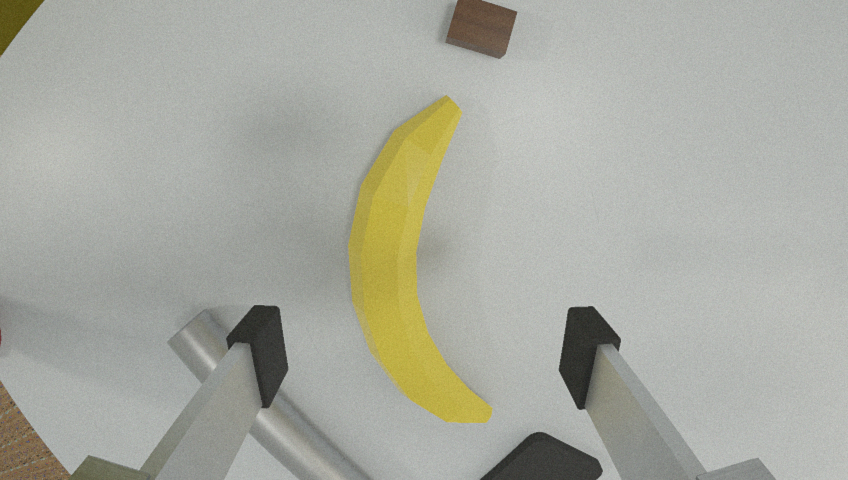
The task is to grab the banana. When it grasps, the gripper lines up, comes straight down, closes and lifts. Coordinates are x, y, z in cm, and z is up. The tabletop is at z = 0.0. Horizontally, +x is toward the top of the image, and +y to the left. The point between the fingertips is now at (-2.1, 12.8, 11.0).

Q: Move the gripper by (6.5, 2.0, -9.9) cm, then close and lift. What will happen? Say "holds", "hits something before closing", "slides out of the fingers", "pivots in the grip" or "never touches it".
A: slides out of the fingers
